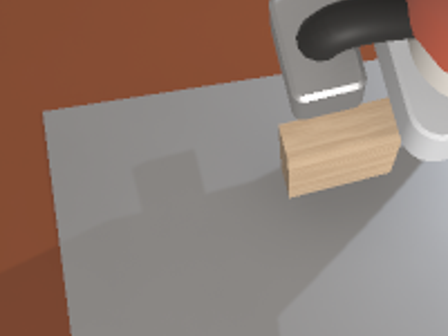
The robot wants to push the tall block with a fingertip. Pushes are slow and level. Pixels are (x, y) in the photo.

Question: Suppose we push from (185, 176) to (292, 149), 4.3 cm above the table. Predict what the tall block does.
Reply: It slides along with almost no turn.
